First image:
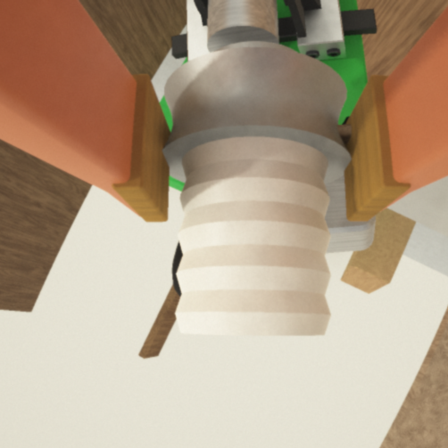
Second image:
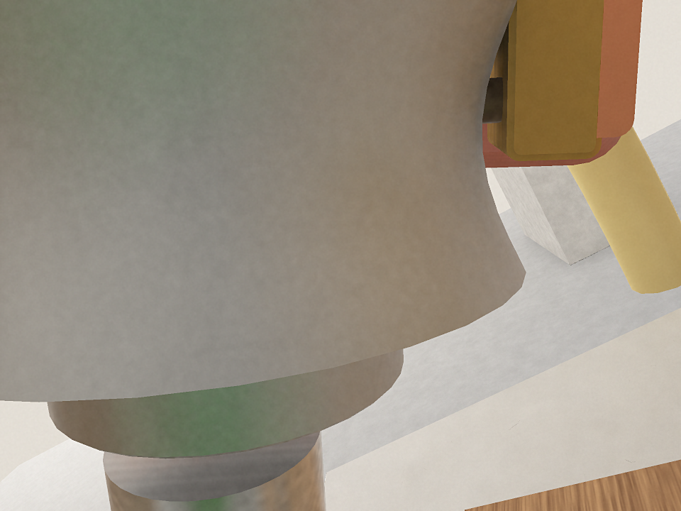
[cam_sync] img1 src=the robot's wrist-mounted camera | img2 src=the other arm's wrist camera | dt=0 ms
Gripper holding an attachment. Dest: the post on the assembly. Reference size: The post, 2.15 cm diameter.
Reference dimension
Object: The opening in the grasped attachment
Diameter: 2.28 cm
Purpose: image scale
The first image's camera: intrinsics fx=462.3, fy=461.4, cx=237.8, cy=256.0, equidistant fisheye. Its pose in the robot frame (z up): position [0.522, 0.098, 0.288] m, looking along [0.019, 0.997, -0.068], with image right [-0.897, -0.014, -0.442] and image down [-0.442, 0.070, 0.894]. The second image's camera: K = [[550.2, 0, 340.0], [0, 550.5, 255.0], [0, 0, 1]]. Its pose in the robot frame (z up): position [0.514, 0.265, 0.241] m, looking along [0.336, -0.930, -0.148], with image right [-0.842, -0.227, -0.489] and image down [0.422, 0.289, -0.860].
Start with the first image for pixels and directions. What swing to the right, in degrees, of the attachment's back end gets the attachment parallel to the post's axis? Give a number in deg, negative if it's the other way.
+1

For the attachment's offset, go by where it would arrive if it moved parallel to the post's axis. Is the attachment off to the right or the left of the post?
It's off to the right.

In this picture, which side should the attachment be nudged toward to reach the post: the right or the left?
It should be nudged toward the left.

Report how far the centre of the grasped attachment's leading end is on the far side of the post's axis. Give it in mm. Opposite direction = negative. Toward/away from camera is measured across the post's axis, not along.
+1.6

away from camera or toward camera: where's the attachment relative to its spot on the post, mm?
away from camera, 1.6 mm

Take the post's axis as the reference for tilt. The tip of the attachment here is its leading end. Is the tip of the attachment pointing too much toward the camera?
No

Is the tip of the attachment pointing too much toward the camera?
No

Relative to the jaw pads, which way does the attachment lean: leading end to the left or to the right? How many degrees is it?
1° right
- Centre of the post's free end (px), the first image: (243, 46)
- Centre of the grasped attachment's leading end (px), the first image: (255, 71)
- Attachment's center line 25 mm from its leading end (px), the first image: (255, 147)
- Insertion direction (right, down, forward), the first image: [-0.01, -0.99, 0.13]
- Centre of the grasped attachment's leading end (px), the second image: (236, 366)
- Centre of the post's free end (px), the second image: (215, 432)
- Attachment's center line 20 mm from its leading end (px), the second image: (212, 152)
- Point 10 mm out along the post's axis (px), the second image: (205, 340)
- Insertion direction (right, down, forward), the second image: [0.05, 0.97, 0.23]
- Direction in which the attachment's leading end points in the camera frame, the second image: [0.07, 0.98, 0.20]
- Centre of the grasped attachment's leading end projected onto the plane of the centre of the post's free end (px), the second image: (243, 442)
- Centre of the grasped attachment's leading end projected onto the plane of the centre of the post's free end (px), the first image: (255, 48)

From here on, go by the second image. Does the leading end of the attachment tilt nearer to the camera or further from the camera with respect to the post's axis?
Nearer

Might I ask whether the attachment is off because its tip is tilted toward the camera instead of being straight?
Yes
